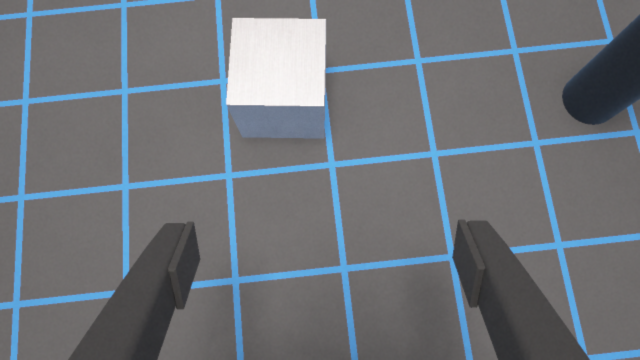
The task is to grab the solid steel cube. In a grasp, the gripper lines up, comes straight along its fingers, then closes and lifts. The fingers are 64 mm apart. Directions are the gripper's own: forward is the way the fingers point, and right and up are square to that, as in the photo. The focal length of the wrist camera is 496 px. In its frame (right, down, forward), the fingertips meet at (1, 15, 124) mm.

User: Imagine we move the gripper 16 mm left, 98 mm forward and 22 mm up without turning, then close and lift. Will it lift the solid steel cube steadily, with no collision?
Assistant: Yes

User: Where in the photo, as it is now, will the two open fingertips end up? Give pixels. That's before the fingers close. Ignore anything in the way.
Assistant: (202, 44) and (363, 42)
